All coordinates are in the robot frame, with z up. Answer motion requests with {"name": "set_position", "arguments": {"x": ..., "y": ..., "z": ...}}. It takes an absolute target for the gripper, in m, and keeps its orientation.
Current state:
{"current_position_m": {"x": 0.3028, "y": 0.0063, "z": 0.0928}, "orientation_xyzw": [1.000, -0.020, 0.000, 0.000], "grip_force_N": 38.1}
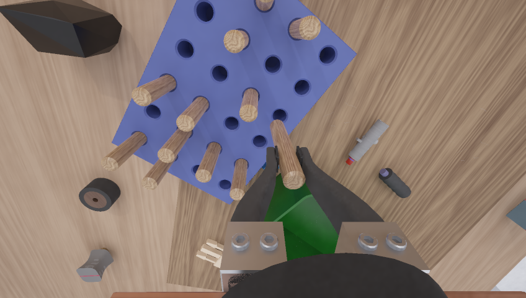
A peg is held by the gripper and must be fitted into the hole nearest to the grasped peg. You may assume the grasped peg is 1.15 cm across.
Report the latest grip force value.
38.1 N
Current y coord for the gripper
0.0063
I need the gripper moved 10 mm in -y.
{"name": "set_position", "arguments": {"x": 0.3028, "y": -0.0037, "z": 0.0928}}
